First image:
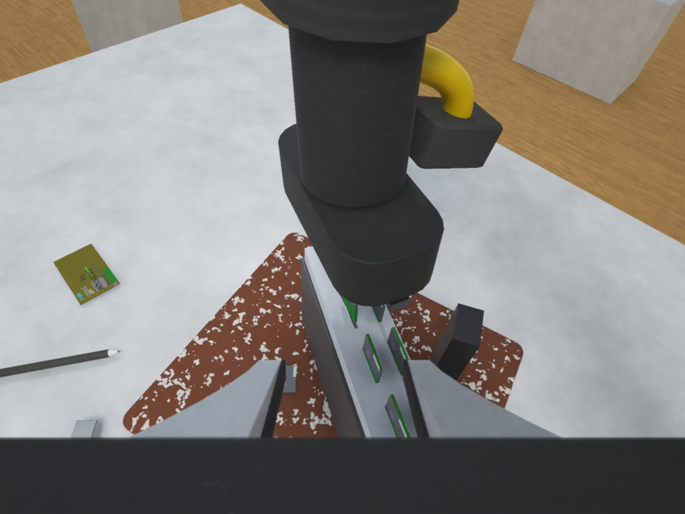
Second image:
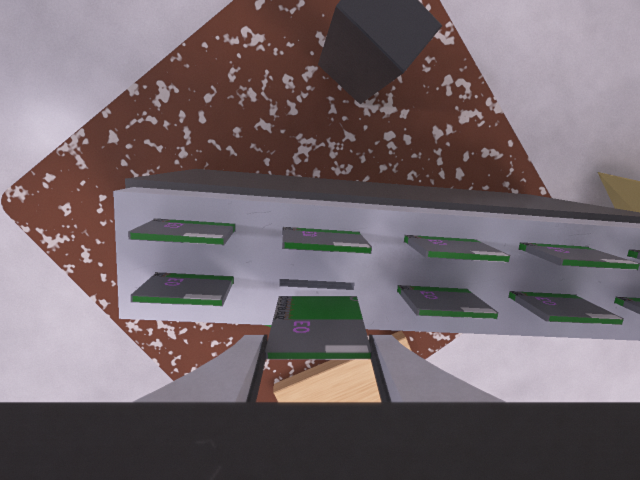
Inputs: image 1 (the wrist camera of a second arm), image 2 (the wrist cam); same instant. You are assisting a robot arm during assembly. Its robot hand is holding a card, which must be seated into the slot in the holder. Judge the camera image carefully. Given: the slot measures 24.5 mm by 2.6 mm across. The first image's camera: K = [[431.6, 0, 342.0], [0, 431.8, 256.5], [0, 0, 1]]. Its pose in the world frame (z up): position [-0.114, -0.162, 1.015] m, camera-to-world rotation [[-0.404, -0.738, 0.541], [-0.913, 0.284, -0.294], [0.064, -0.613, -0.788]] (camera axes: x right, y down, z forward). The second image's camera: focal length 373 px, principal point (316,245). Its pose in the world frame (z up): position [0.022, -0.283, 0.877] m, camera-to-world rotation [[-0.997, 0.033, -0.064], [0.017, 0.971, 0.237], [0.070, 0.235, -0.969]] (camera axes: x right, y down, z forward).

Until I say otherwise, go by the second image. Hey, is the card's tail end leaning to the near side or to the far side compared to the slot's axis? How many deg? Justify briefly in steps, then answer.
Leading end at (317,298)
30 mm back along its center line: (318,351)
If it were straight, that would be at (327,347)
The difference has a component of 2.2 px to the far side
At about 3.91 px/mm, that's 2.2 / 3.91 = 0.6 mm
Its tail end leans asin(0.6 / 30) = 1° that way, so its leading end points to the near side
Answer: far side, 1°
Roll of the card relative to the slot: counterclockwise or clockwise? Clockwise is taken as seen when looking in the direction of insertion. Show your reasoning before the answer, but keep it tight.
Across its leading end, its midline runs from (278,298) to (356,298)
Matched to the slot, that would run from (278,295) to (356,301)
So it's rolled about 5° counterclockwise
Answer: counterclockwise
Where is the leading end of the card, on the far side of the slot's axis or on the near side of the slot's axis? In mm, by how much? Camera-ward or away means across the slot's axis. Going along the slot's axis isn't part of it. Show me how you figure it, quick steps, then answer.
The second image: leading end at (317,298), slot at (317,284)
The first image: leading end at (348,308), slot at (350,312)
Let g be the gap along the axis, d the offset away from the second image's camera, and s the offset to the right in the second image
s ≈ -0.7 mm
In the second image it looks 4.3 mm out along the axis: 0.34 g + 0.94 d + 0.01 s = 4.3
In the first image it looks 2.9 mm out along the axis: 0.51 g - 0.57 d - 0.64 s = 2.9
Solving: g = 7.1 mm, d = 2.0 mm
Answer: far side, 2.0 mm
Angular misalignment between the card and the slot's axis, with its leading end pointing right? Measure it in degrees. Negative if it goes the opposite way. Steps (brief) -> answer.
Leading end at (317,298)
30 mm back along its center line: (318,351)
If it were straight, that would be at (327,347)
The difference has a component of 9.7 px left
At about 4.34 px/mm, that's 9.7 / 4.34 = 2.2 mm
Its tail end leans asin(2.2 / 30) = 4° that way, so its leading end points right
Answer: 4
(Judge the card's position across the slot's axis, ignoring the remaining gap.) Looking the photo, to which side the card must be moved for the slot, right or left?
Right
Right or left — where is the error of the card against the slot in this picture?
Left
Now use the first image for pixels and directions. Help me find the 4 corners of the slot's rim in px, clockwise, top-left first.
(342,298), (346,297), (358,327), (354,328)
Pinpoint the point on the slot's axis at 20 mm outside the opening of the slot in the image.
(352,296)
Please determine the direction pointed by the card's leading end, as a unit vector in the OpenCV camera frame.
[-0.01, 0.65, 0.76]
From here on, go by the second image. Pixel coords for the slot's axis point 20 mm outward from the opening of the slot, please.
(322,309)
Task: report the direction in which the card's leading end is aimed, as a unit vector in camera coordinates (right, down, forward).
[0.00, -0.27, 0.96]
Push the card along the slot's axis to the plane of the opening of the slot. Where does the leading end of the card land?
(316,290)
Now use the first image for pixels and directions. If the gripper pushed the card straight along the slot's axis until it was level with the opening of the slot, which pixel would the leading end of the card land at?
(347,313)
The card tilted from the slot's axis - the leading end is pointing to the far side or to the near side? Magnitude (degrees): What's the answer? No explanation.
near side, 2°
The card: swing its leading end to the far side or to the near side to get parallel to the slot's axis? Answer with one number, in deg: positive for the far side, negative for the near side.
2
